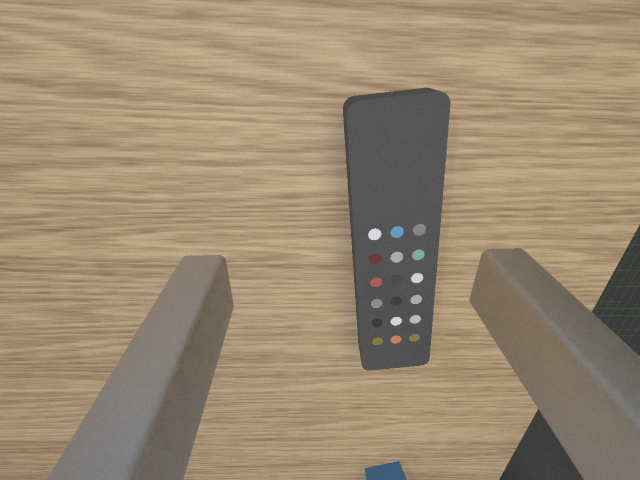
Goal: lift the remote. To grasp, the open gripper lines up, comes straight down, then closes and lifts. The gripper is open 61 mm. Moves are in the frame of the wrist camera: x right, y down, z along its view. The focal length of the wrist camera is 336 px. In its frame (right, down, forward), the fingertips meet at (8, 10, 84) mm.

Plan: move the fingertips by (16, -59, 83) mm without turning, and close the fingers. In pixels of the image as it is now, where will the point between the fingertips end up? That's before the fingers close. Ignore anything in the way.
(370, 140)

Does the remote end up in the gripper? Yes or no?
No
